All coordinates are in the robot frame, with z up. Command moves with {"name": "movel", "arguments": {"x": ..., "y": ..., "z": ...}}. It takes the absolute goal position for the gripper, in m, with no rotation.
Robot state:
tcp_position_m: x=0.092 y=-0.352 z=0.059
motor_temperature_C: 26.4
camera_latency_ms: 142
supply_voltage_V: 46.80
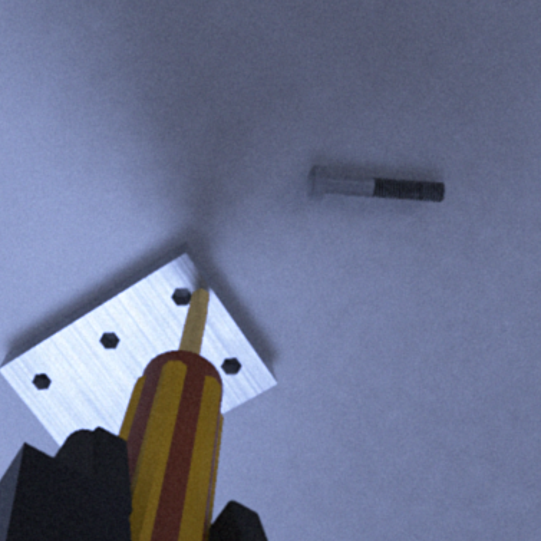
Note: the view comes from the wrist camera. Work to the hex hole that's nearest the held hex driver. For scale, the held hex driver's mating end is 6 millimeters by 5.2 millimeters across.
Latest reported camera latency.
142 ms
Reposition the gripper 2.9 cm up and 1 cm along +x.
{"name": "movel", "arguments": {"x": 0.102, "y": -0.352, "z": 0.088}}
